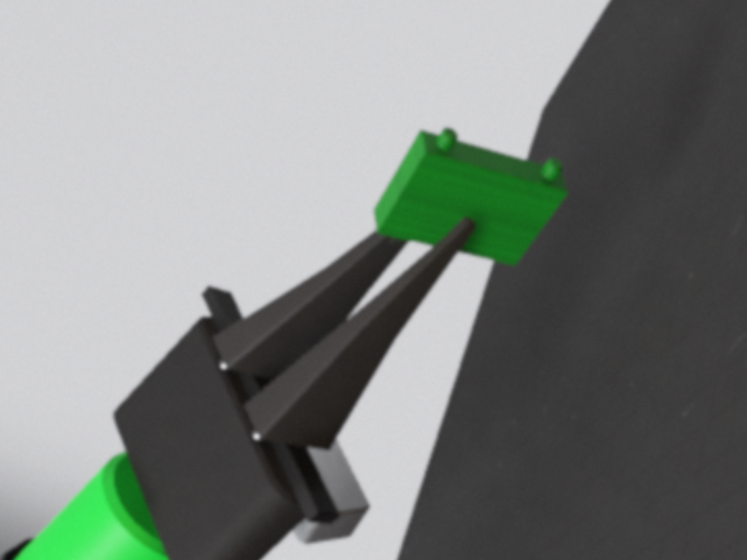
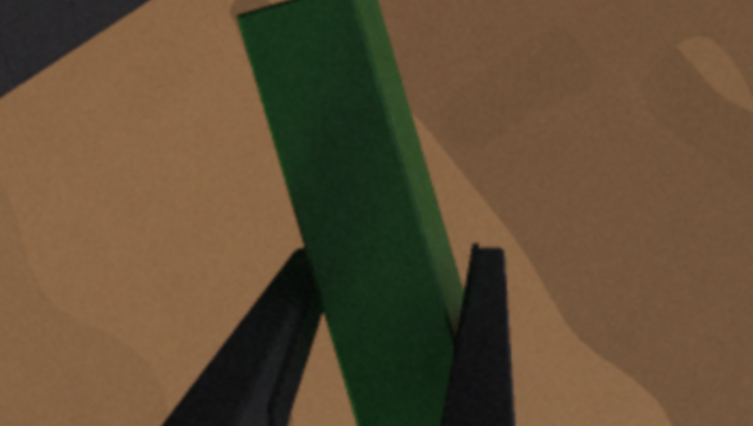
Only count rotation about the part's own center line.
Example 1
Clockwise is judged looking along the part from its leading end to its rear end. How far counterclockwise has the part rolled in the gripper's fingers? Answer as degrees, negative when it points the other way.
-17

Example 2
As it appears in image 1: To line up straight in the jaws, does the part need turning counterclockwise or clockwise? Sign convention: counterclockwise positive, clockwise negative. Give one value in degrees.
17

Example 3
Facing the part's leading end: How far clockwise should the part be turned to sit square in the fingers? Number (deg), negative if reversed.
-17

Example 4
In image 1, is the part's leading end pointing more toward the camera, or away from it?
Toward
